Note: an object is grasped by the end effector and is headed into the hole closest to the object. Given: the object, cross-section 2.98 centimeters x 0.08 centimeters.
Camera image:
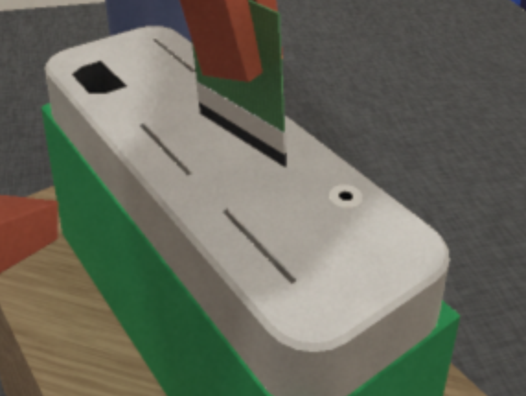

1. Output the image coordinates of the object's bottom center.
[241, 138]

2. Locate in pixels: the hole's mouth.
[256, 243]

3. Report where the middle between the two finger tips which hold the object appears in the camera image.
[243, 66]

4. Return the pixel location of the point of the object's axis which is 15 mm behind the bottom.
[236, 87]

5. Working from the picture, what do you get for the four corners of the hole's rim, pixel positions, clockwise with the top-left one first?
[221, 210], [226, 208], [296, 280], [291, 283]

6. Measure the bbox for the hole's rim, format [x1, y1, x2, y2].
[221, 208, 296, 283]

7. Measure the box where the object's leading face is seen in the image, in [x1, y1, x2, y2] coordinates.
[201, 113, 285, 166]

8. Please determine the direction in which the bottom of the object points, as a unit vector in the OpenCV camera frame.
[0.04, 0.86, 0.51]

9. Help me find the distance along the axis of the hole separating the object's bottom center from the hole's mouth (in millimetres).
29.8 mm

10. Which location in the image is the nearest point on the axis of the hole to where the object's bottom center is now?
[258, 149]

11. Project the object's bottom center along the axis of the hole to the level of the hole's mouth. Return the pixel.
[241, 231]

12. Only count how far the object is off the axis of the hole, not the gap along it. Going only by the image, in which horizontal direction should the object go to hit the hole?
Rightward

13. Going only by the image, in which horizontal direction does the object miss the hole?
Leftward

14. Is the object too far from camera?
Yes

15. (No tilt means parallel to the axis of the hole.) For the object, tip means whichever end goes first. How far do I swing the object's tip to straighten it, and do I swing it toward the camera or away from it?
3°, toward the camera

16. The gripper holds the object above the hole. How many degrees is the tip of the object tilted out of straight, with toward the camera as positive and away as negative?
-3°

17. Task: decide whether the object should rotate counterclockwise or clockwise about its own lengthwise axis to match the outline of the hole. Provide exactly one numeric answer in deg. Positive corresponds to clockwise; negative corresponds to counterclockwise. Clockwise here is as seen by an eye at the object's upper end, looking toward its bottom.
8

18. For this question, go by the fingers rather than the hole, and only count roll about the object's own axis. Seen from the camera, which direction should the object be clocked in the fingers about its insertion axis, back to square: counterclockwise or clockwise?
counterclockwise

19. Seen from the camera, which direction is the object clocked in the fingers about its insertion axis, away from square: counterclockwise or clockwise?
clockwise

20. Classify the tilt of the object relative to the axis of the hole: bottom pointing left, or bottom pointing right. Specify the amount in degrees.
right, 4°
